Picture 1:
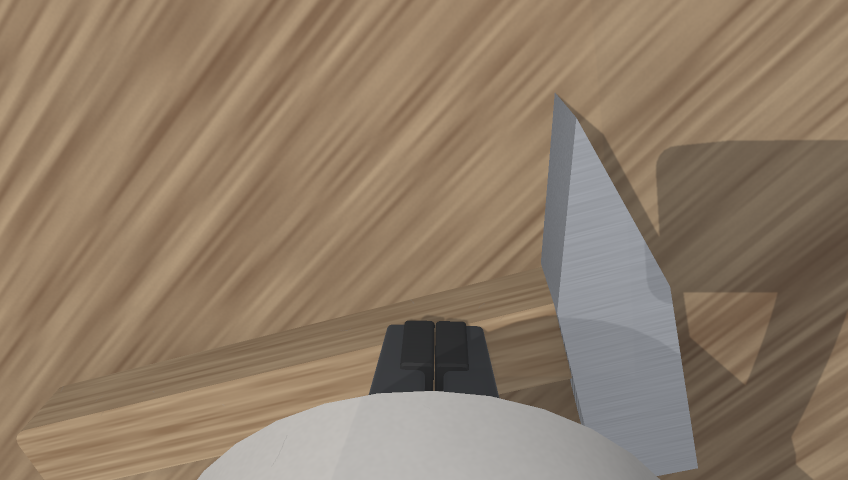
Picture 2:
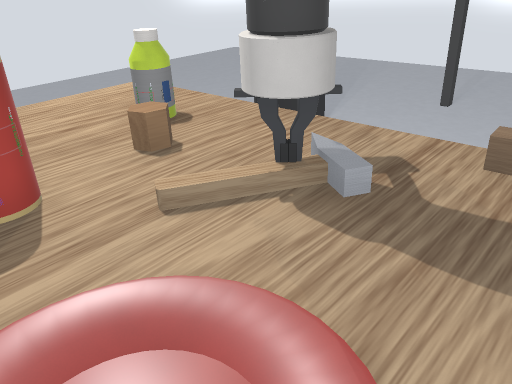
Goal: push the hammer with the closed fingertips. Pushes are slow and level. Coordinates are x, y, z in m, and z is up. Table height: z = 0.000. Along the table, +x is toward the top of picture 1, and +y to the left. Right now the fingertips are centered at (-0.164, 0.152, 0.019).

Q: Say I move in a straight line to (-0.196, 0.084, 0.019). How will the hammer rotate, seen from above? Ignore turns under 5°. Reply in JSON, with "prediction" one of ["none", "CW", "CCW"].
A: {"prediction": "CCW"}

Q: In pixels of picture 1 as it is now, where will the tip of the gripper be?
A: (692, 448)

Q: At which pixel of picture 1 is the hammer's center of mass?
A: (578, 332)
